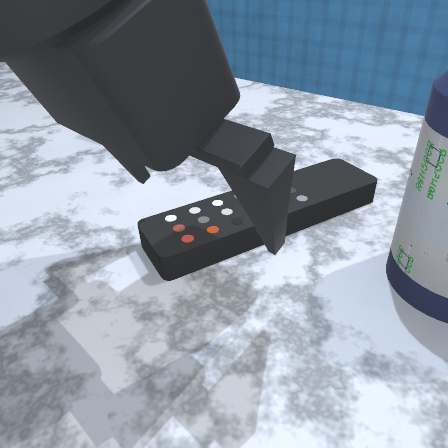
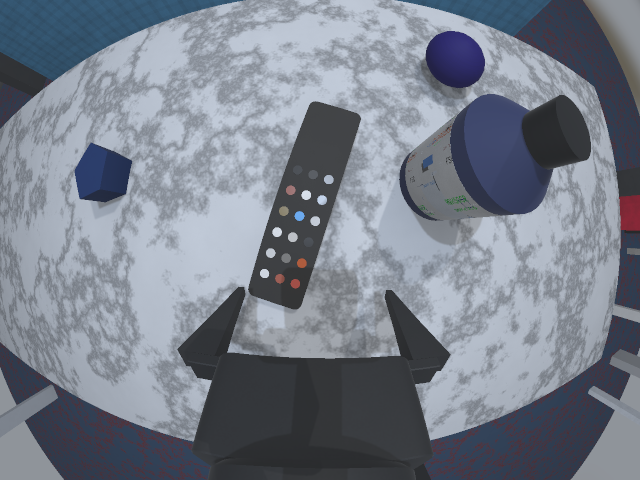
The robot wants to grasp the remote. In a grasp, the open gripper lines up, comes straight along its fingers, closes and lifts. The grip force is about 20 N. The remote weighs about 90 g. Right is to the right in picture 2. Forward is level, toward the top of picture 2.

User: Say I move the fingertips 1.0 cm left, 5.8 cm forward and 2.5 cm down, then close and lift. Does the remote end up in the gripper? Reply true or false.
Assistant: false

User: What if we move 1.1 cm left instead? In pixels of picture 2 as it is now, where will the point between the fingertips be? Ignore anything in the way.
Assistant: (297, 293)
